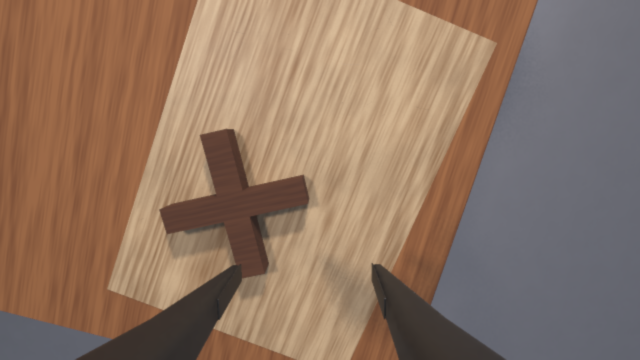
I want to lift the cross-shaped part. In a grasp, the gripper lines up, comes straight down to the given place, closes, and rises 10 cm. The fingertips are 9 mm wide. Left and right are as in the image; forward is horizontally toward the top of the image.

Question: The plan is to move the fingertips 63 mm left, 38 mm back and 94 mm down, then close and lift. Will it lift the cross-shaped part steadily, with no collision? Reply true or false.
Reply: true

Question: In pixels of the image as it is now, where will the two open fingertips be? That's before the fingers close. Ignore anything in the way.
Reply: (198, 265) and (275, 264)

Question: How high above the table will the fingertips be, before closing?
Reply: 10 mm

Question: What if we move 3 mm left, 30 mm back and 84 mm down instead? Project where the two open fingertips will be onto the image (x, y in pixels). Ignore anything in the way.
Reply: (268, 260) and (350, 259)

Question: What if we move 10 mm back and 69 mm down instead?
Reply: (268, 242) and (356, 241)

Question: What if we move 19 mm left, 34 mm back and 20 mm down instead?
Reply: (219, 313) and (330, 312)

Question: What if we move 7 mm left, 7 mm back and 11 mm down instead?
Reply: (234, 275) and (354, 274)

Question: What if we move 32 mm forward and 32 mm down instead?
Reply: (254, 195) and (364, 193)

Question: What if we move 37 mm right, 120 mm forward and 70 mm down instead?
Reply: (319, 51) and (416, 49)

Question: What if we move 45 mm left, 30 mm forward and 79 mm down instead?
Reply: (208, 184) and (294, 183)

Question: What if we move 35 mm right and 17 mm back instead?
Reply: (314, 305) and (442, 304)
